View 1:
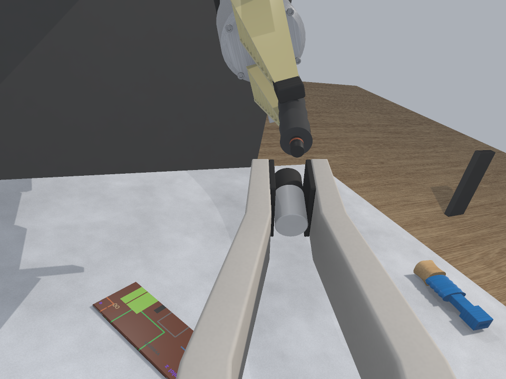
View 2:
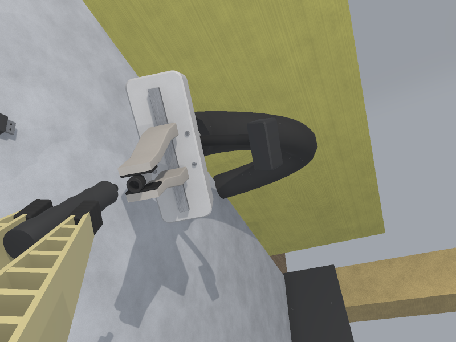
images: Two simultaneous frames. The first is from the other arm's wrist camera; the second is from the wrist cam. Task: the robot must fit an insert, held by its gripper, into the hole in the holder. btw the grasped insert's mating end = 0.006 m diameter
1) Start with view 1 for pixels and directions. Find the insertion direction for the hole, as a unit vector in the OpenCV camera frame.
[0.00, 0.66, -0.75]

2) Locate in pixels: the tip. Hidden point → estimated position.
(297, 151)

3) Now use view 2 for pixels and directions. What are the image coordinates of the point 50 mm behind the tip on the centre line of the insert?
(53, 225)

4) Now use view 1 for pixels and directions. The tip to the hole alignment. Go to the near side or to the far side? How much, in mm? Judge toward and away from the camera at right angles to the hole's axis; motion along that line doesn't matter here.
near side, 4.2 mm

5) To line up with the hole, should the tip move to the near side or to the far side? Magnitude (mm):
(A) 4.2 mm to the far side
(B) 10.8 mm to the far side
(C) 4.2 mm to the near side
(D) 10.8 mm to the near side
C

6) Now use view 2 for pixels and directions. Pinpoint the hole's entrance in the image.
(134, 185)

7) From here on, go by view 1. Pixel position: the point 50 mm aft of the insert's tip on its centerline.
(291, 102)

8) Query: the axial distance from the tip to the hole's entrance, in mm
21.3 mm

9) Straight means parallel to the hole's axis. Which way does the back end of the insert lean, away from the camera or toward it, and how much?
Away from the camera, 6 degrees.

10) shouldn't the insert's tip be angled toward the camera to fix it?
no

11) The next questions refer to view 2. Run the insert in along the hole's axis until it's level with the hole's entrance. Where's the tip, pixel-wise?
(126, 177)

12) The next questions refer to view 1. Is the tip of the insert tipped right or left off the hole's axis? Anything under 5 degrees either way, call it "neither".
neither

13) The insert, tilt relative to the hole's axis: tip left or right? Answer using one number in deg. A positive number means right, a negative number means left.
-1

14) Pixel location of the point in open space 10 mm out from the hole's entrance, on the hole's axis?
(285, 162)

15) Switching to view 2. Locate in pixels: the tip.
(113, 188)

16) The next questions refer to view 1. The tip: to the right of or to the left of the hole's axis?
right

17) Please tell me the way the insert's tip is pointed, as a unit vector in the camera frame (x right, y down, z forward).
[-0.03, 0.59, -0.81]

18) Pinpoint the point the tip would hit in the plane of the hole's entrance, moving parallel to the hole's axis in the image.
(302, 185)

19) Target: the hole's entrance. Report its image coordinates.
(286, 178)

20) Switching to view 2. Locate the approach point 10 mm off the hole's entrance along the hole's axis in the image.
(128, 190)

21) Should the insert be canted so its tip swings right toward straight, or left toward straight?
Left
